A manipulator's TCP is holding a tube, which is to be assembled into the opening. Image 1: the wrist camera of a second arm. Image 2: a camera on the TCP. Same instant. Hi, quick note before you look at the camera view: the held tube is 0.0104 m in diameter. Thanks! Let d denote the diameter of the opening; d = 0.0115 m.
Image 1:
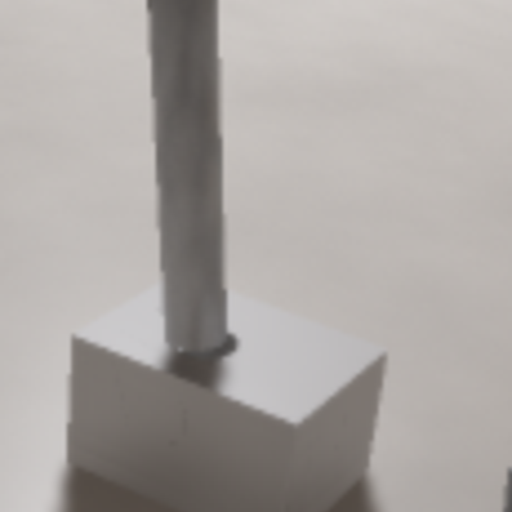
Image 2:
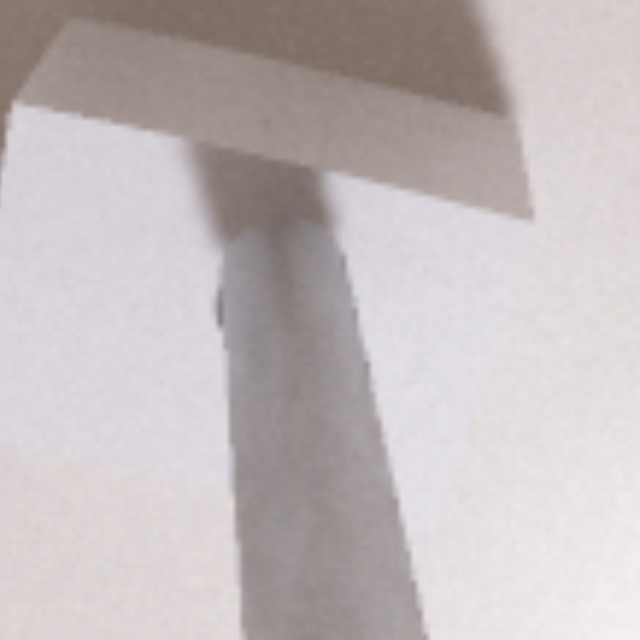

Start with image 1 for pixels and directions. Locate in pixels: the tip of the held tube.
(196, 337)
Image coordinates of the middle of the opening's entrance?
(205, 341)
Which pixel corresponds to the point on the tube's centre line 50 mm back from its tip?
(184, 40)
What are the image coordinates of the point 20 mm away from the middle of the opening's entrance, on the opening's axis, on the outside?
(216, 234)
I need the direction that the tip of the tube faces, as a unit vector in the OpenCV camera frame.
[0.01, 0.88, 0.48]
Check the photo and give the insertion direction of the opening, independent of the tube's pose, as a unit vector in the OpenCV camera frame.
[-0.11, 0.86, 0.50]
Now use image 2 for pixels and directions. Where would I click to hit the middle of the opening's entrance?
(282, 308)
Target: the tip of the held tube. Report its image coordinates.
(283, 274)
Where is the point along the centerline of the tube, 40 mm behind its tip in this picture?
(321, 546)
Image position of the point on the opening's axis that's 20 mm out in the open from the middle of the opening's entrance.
(264, 426)
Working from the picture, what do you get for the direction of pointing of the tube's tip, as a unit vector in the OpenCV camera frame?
[-0.10, -0.64, 0.76]
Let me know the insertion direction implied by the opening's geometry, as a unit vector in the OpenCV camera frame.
[0.02, -0.65, 0.76]
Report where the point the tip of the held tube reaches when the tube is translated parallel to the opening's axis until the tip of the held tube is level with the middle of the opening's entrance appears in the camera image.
(286, 259)
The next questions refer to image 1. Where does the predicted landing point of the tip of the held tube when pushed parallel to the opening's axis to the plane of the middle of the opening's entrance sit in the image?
(194, 352)
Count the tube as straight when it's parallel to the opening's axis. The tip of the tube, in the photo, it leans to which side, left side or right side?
right
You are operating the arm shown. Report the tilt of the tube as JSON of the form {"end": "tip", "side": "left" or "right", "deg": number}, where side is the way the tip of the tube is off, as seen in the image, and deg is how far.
{"end": "tip", "side": "right", "deg": 7}
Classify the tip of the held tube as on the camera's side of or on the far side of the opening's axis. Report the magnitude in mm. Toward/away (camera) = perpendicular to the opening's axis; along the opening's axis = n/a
camera's side, 4 mm
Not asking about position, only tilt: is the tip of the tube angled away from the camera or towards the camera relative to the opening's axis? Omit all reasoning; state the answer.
towards
